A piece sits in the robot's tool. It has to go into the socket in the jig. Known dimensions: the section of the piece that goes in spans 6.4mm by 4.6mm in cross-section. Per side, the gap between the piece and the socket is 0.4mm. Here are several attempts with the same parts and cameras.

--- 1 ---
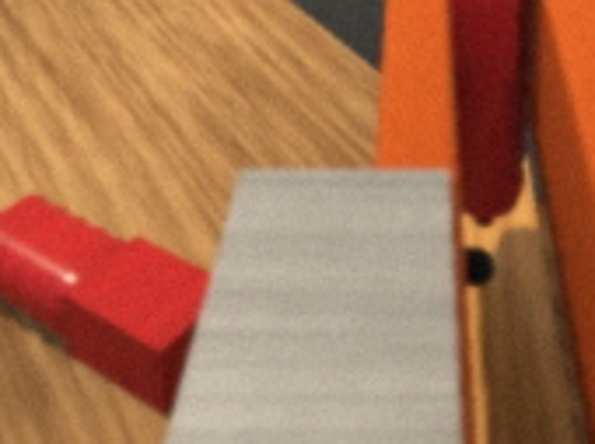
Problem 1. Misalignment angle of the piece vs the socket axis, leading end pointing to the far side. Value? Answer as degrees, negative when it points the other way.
-2.4
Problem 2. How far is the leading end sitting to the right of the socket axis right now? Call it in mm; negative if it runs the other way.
1.6
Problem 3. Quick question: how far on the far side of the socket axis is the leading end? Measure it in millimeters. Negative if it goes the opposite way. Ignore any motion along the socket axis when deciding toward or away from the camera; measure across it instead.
3.2
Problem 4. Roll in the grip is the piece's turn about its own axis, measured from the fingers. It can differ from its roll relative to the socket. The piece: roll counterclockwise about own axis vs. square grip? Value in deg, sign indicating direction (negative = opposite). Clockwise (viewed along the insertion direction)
-16.5

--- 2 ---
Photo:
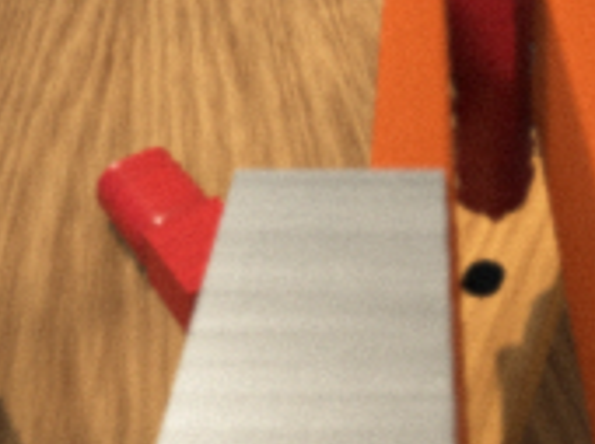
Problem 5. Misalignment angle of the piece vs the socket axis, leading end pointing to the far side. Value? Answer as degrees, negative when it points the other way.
0.5
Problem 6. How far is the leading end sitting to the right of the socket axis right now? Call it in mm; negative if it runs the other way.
2.3
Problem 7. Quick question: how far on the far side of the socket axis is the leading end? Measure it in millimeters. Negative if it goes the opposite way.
-1.6
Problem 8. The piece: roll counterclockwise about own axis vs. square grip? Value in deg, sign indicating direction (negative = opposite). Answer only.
-18.2
